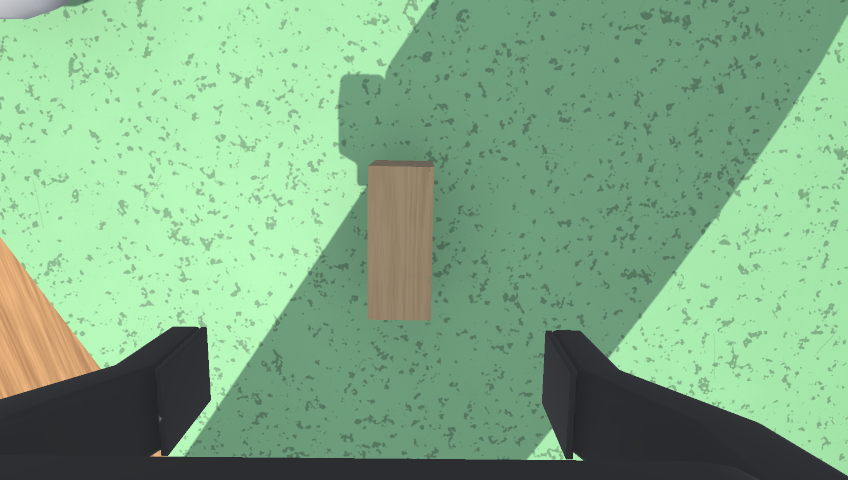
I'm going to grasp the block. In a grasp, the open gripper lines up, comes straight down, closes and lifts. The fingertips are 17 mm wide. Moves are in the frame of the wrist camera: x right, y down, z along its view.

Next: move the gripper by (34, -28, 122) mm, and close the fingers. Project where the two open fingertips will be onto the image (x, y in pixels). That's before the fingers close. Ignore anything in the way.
(389, 238) and (565, 240)

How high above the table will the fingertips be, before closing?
7 mm

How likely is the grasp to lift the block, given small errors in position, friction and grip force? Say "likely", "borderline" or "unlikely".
unlikely

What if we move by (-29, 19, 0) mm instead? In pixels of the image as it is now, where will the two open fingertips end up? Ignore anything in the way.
(81, 450) and (415, 453)

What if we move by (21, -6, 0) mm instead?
(301, 337) and (634, 340)

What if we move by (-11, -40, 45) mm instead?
(226, 198) and (478, 201)

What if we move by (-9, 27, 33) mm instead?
(219, 436) and (488, 438)

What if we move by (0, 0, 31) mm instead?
(249, 340) and (521, 343)

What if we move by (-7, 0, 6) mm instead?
(189, 358) and (508, 361)
